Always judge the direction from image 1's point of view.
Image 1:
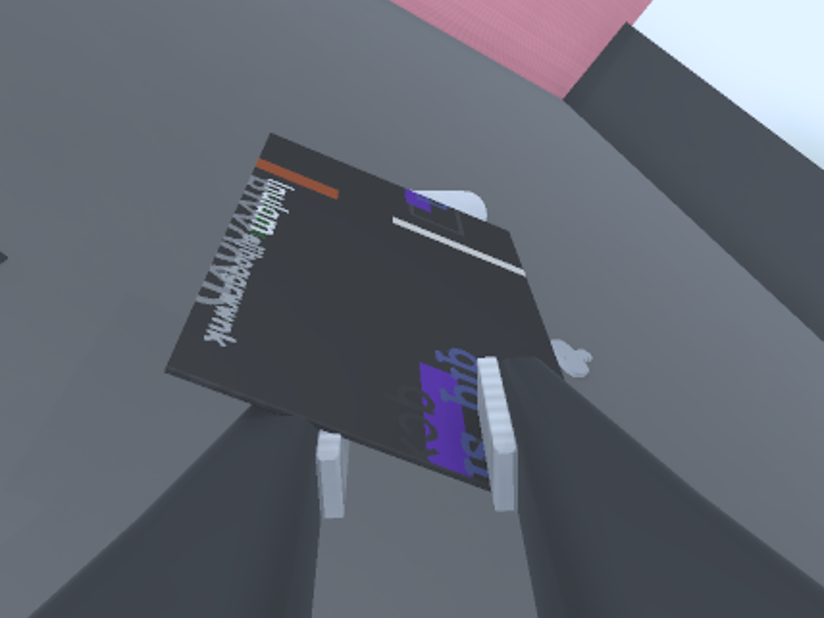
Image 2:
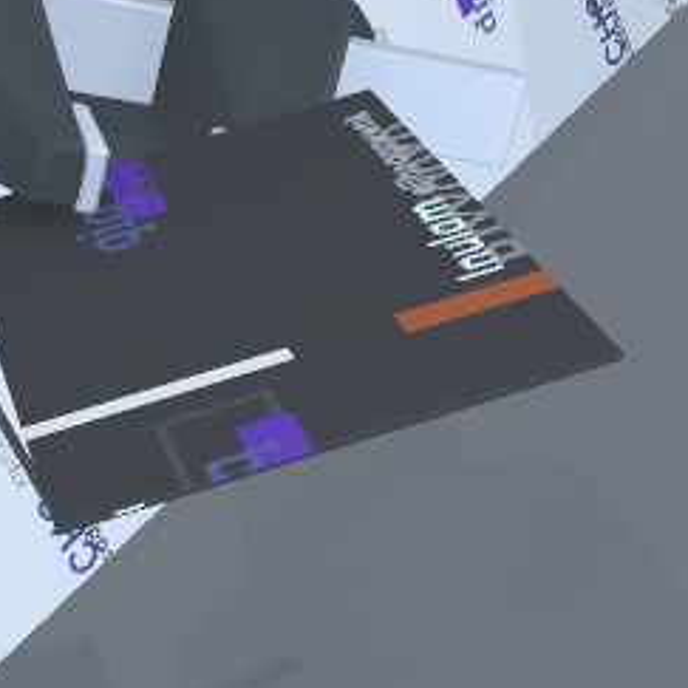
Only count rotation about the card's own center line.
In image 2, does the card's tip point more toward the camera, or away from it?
Toward
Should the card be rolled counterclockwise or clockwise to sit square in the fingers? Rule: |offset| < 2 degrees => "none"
Counterclockwise
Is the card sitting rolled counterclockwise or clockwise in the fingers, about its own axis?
Clockwise
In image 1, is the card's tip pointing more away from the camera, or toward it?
Away
